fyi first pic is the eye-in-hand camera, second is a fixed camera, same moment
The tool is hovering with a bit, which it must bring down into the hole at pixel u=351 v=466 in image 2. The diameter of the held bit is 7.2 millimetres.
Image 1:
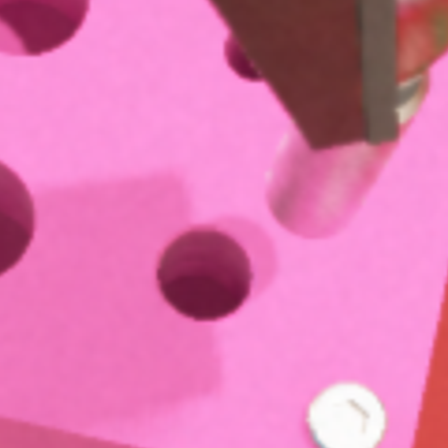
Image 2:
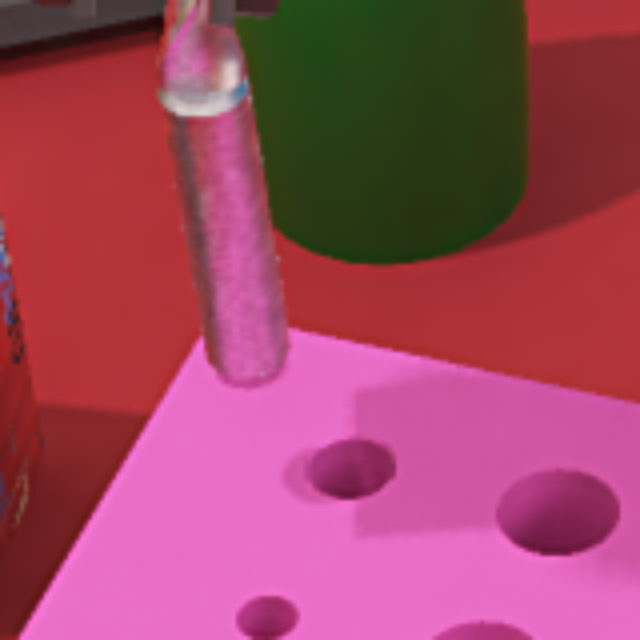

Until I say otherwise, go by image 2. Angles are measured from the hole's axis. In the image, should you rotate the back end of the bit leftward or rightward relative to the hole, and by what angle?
Rightward, 2°
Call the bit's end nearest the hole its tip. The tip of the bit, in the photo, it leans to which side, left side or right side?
right
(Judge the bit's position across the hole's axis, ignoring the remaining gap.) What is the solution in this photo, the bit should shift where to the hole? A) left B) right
B
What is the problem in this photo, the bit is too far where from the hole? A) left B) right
A
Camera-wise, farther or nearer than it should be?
Nearer
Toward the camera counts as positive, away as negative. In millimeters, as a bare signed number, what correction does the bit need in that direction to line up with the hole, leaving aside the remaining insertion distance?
-0.8
